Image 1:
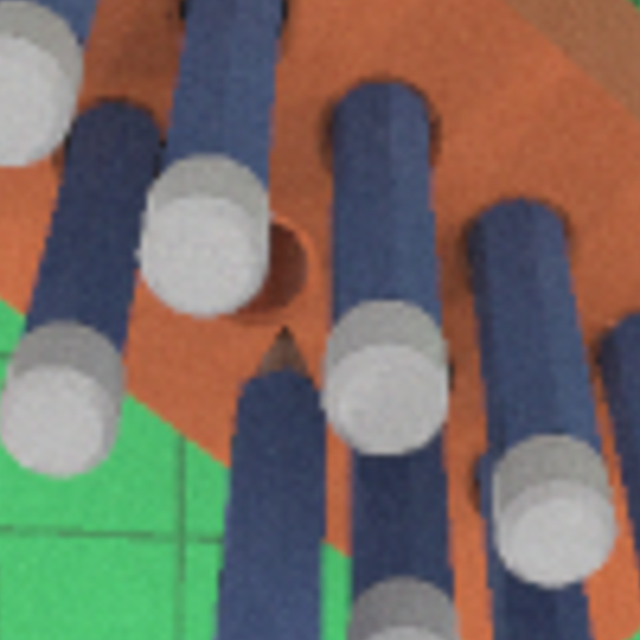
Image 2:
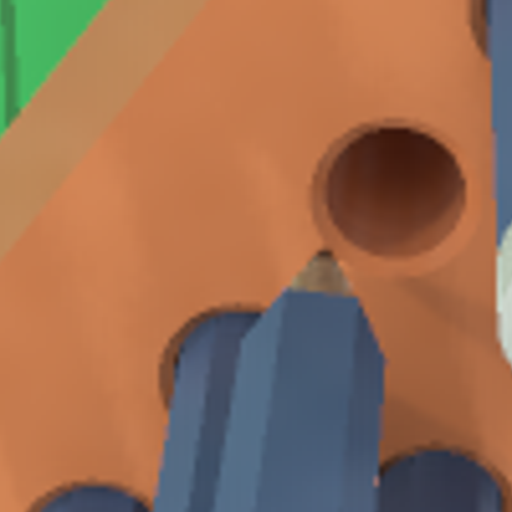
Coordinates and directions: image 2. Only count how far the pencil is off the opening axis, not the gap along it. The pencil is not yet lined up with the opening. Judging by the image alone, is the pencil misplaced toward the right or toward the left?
Toward the left
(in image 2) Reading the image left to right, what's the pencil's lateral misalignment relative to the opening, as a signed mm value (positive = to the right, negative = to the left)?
-4.4 mm
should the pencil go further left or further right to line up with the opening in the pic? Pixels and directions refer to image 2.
further right
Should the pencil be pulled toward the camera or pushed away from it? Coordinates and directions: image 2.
pulled
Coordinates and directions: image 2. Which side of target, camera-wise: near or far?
Far.
